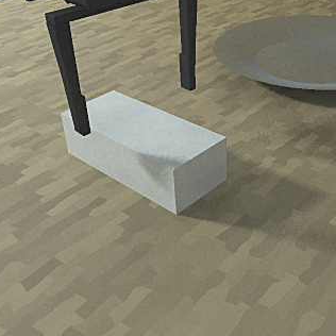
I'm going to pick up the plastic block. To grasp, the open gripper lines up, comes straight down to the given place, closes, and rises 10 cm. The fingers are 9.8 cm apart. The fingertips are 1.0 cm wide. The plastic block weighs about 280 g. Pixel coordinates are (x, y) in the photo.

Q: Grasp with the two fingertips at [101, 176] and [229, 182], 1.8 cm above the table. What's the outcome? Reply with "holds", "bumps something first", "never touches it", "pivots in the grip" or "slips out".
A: slips out
